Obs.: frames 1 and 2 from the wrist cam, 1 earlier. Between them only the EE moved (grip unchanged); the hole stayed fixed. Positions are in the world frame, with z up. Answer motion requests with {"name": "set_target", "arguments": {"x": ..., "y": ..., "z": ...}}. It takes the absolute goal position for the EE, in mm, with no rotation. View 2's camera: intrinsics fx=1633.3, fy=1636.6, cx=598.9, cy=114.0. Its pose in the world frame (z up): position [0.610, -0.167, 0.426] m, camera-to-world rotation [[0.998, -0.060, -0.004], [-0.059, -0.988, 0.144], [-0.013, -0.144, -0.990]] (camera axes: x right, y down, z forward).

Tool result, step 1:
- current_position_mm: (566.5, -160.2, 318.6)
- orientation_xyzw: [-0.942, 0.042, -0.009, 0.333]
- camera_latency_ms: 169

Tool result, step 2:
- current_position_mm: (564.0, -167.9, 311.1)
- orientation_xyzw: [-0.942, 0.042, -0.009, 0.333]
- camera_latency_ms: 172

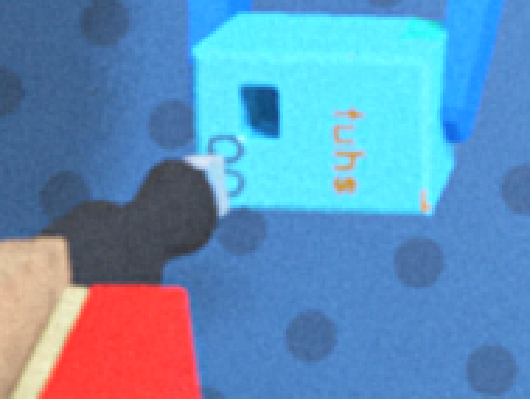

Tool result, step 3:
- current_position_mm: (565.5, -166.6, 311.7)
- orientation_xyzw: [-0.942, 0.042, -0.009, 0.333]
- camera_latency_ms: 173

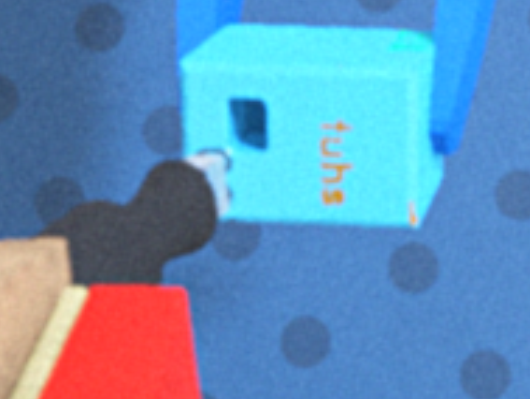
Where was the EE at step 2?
(564.0, -167.9, 311.1)
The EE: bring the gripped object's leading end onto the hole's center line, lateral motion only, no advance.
{"name": "set_target", "arguments": {"x": 562.6, "y": -167.5, "z": 311.2}}
